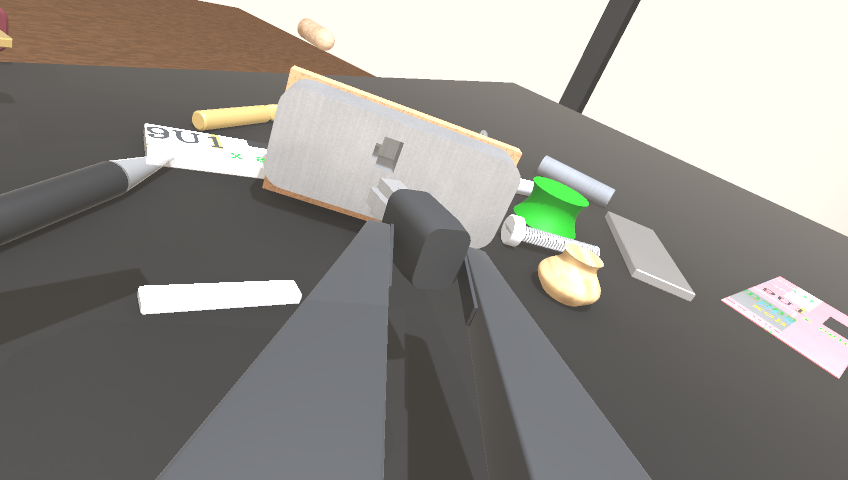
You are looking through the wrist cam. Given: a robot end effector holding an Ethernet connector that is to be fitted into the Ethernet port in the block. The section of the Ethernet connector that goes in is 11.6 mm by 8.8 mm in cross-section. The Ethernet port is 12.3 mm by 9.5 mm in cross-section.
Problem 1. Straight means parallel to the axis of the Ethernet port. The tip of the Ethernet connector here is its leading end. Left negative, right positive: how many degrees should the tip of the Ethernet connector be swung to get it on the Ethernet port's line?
24°

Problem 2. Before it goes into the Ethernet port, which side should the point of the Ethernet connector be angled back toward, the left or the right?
It should be angled back toward the right.
